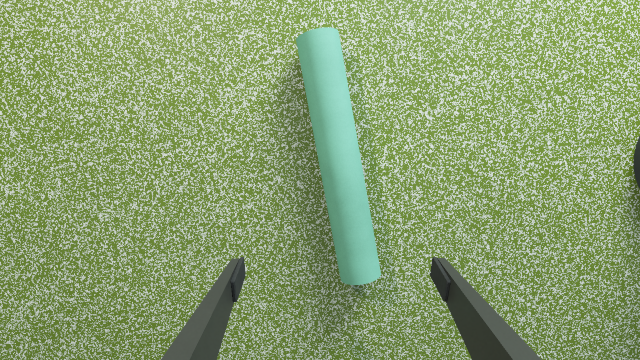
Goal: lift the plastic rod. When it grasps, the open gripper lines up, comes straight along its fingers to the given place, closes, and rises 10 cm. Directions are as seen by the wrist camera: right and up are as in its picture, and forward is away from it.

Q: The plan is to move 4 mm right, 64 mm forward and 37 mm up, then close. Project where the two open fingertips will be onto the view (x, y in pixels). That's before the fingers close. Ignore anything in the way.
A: (272, 189) and (406, 189)

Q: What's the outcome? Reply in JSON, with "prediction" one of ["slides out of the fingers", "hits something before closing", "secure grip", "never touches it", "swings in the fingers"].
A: {"prediction": "secure grip"}
